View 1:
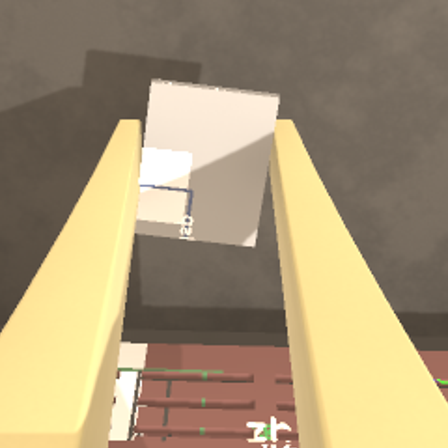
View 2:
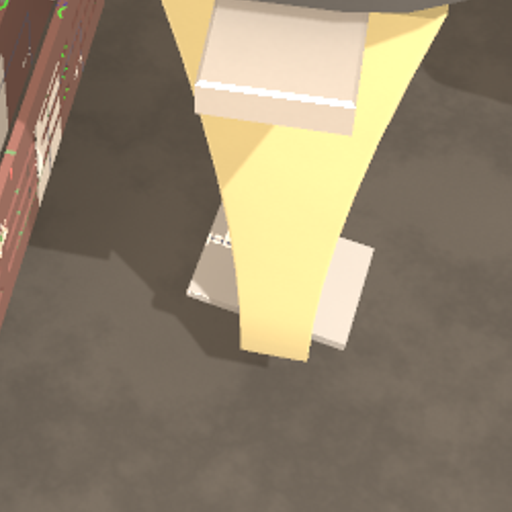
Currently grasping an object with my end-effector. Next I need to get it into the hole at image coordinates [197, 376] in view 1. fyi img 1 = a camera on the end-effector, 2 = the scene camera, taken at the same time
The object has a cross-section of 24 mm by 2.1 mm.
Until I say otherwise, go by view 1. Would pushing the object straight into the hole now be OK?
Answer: Not yet. Tilt the object's tail end 8 degrees left and 3 degrees closer to the camera, pivoting on its leading end. Move the object 0.6 mm right and 3.8 mm farther from the camera. Then guide it straight in.
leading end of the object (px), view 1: x=193, y=237
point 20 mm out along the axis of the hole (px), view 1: x=197, y=301
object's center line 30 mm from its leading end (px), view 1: x=214, y=98
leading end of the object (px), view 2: x=205, y=245
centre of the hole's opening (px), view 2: x=23, y=224
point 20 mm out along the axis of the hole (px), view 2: x=115, y=241
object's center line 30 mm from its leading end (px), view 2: x=349, y=295
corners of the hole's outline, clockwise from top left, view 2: x=37, y=176, x=37, y=184, x=8, y=273, x=8, y=266
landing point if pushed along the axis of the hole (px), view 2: x=23, y=211
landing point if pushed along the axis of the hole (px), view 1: x=195, y=390
